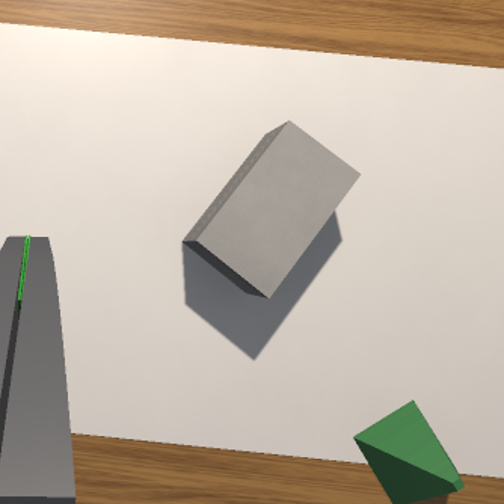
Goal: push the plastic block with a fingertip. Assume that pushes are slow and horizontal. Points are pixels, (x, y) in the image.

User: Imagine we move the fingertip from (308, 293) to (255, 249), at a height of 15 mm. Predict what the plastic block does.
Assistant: It slides, and turns clockwise by about 20° (seen from above).
